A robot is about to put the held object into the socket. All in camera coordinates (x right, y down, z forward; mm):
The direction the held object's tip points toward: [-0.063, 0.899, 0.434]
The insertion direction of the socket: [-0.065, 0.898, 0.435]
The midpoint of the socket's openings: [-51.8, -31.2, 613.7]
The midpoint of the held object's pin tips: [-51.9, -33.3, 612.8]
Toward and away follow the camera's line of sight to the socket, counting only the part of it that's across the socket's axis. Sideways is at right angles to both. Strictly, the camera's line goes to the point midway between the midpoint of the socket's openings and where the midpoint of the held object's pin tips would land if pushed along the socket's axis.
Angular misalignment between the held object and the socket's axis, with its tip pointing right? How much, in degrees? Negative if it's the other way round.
0
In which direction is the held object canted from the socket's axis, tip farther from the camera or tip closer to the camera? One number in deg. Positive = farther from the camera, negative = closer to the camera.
0
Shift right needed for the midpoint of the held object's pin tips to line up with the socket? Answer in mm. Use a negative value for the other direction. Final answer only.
0
